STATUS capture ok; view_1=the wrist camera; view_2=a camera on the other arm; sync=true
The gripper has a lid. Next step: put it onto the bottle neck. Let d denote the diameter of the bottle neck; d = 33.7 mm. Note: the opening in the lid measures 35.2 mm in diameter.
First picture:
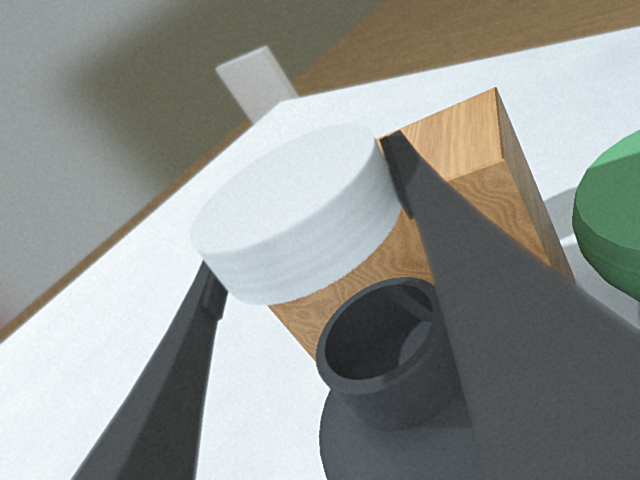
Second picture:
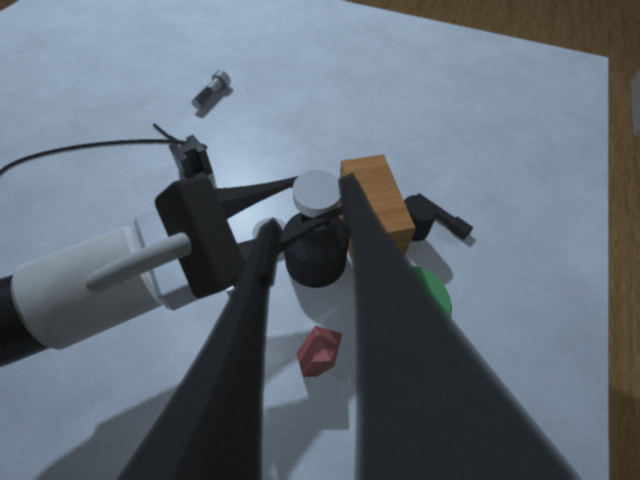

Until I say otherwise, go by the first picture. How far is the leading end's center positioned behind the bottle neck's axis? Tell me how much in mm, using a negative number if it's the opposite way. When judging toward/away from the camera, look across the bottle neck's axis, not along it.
+0.4
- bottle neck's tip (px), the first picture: (376, 328)
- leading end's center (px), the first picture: (310, 233)
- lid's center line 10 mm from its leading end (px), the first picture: (286, 194)
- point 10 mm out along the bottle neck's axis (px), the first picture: (355, 299)
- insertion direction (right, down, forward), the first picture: [0.52, 0.72, 0.46]
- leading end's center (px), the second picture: (316, 198)
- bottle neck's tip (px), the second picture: (315, 218)
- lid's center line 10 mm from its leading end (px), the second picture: (317, 191)
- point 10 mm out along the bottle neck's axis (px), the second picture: (315, 211)
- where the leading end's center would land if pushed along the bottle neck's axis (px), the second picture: (316, 218)
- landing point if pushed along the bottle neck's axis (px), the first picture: (377, 326)
